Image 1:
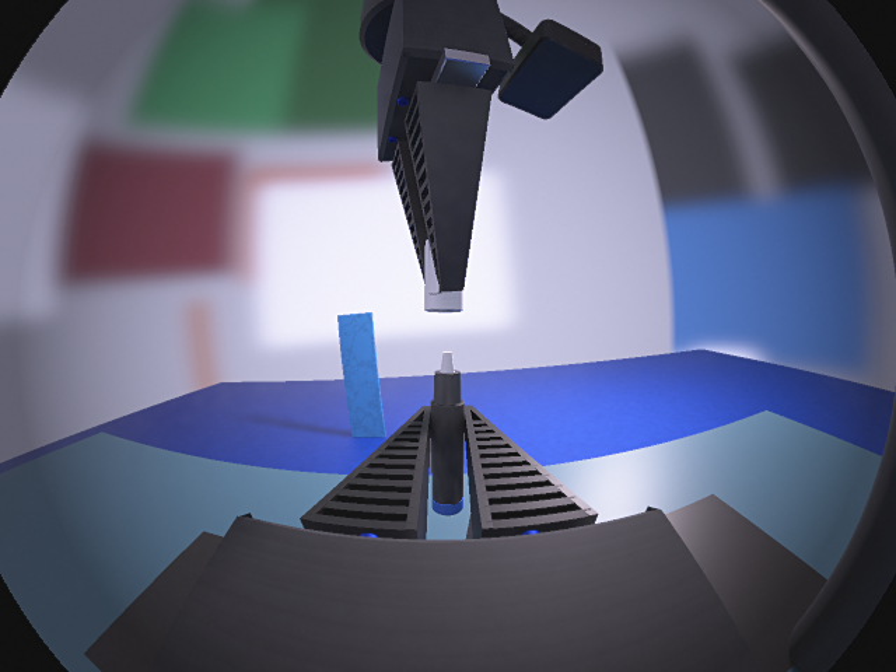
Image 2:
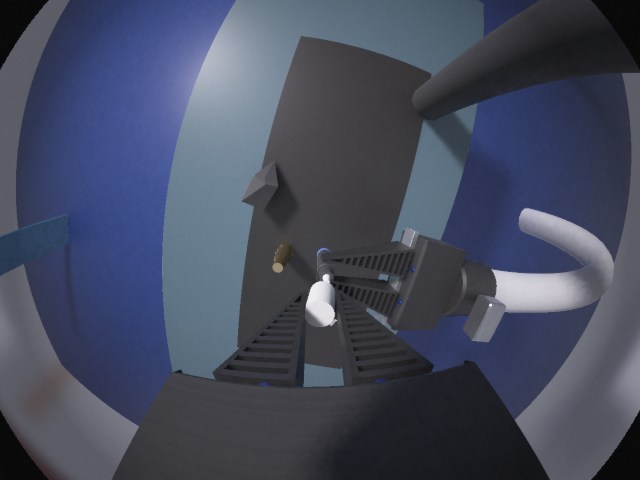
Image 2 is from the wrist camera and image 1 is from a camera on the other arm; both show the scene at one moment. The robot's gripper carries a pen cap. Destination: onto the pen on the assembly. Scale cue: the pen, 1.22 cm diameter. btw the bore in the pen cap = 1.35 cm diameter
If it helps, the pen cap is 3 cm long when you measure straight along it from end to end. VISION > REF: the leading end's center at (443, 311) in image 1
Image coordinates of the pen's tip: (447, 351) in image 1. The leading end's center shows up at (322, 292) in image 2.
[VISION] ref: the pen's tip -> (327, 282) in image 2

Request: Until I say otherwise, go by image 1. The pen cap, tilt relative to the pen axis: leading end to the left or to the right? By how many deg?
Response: 0°
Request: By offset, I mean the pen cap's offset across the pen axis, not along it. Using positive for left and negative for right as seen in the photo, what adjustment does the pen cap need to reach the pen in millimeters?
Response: -1.6 mm
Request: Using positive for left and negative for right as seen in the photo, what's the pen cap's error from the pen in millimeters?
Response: +1.6 mm
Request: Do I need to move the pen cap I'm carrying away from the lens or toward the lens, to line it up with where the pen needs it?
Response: I need to move it toward the lens.
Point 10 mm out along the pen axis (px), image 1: (447, 327)
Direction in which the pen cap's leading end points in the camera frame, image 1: [-0.01, 1.00, -0.01]
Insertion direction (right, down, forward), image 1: [0.00, 1.00, 0.08]
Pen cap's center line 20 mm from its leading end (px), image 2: (320, 306)
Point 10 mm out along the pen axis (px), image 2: (327, 287)
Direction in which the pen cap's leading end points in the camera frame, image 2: [0.07, -0.17, 0.98]
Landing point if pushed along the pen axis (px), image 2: (322, 283)
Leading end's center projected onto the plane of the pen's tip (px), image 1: (443, 350)
